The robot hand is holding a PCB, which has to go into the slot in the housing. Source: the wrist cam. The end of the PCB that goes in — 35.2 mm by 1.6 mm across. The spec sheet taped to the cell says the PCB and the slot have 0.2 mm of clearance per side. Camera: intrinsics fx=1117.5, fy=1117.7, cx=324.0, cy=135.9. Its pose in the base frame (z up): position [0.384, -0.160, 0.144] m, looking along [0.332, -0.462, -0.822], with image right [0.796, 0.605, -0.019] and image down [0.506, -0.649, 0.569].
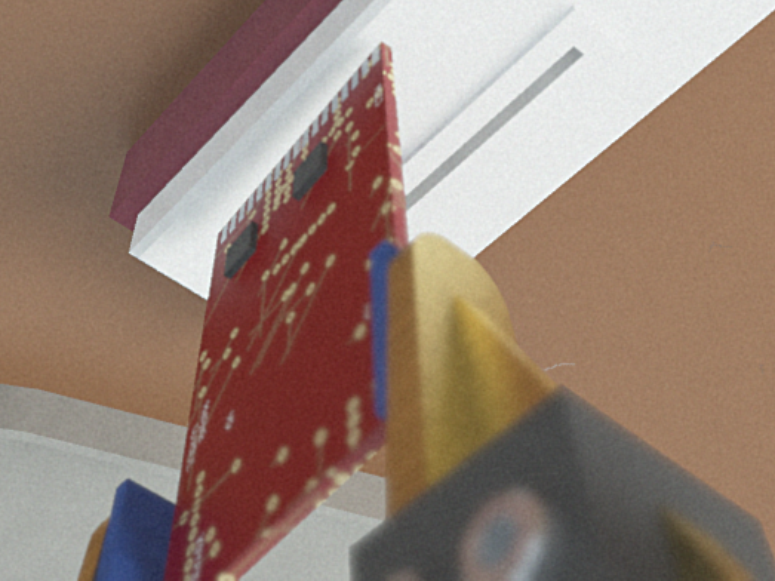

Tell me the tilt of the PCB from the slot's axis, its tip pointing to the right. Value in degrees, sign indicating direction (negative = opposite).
-1
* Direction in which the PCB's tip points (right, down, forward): [0.01, -0.52, 0.85]
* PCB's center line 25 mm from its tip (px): [293, 268]
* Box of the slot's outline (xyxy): [376, 45, 584, 228]
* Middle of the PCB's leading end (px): [300, 144]
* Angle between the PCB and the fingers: 0 degrees
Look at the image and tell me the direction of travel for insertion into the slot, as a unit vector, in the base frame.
[0.00, 0.00, -1.00]
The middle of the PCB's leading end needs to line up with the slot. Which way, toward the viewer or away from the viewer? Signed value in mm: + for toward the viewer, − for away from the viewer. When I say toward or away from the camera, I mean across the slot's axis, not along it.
-2
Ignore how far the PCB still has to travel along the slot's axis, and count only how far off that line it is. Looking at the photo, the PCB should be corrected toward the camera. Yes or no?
No
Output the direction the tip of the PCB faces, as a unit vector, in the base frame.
[0.03, -0.05, -1.00]
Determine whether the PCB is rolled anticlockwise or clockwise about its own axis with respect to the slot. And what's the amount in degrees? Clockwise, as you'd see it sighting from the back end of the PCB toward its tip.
4 degrees anticlockwise
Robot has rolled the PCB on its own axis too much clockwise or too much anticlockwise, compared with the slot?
anticlockwise
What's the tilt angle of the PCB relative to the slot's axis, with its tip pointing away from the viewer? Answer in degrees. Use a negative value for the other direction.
3
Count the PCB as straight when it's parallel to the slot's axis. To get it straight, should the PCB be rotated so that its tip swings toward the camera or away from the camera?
Toward the camera
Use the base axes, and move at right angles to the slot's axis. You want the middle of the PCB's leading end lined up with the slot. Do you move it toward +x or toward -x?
+x
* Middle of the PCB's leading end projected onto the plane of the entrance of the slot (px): [300, 135]
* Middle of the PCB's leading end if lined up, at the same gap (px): [476, 151]
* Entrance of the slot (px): [475, 142]
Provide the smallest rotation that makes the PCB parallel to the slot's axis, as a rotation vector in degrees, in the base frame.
[3, 2, 0]
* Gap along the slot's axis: 2 mm
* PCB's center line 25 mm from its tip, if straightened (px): [291, 279]
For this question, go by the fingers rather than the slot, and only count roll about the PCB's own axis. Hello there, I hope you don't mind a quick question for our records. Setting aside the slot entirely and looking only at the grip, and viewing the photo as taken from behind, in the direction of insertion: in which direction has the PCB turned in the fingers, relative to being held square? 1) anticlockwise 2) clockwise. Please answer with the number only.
1
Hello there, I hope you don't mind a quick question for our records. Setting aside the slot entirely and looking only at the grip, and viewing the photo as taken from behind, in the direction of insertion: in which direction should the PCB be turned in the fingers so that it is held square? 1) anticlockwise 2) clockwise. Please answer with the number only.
2
